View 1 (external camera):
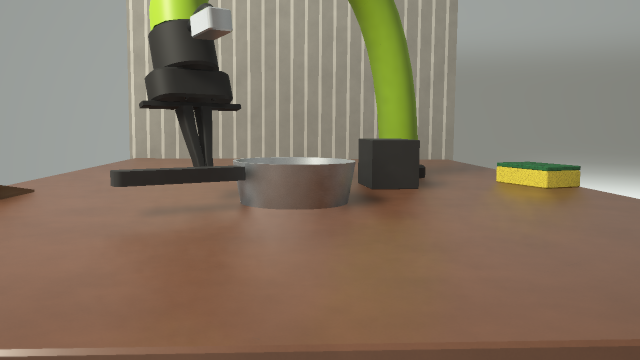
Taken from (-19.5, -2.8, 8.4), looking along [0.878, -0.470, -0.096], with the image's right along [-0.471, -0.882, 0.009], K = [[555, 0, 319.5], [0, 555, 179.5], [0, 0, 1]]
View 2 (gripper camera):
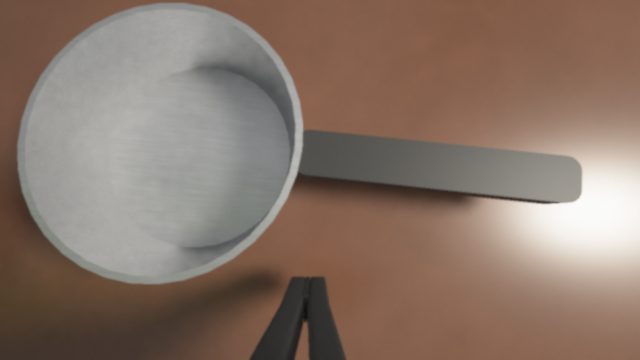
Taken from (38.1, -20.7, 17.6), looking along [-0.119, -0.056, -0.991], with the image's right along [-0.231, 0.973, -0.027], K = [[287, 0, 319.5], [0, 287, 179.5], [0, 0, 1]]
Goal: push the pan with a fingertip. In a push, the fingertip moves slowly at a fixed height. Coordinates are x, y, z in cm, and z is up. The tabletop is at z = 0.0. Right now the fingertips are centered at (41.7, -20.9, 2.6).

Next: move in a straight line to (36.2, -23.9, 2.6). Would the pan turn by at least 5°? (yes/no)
yes
